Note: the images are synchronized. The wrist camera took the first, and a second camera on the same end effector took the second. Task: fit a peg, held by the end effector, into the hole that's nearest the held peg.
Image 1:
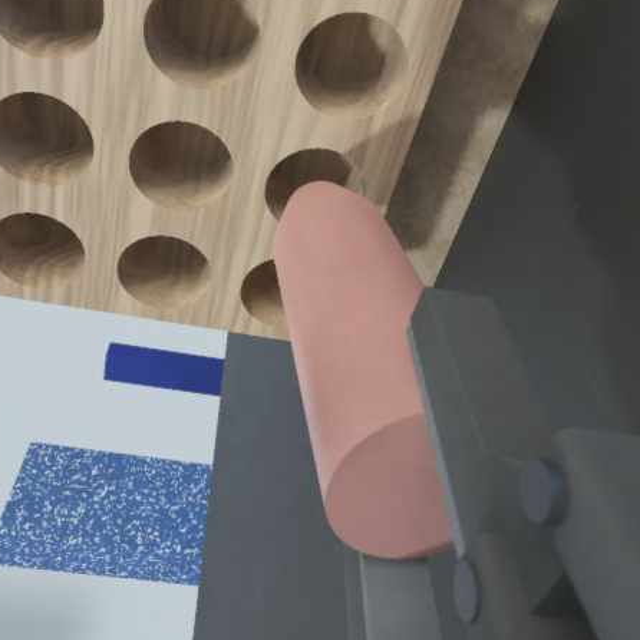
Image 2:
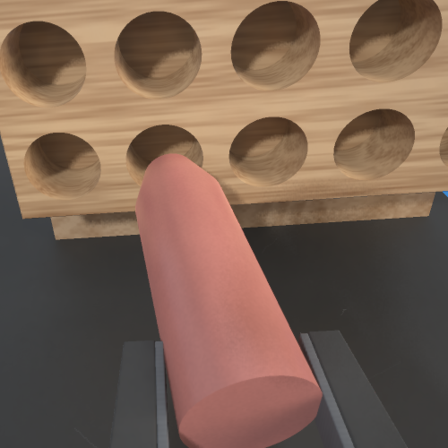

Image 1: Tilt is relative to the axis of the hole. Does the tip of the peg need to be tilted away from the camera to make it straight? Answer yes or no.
no

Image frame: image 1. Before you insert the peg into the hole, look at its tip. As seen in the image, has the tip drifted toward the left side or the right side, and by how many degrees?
The left side, 8 degrees

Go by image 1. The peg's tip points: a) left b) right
a

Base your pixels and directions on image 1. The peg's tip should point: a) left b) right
b

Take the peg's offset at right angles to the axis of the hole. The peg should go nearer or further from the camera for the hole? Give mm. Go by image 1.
Further, 1.3 mm.

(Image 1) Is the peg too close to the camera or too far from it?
Too close
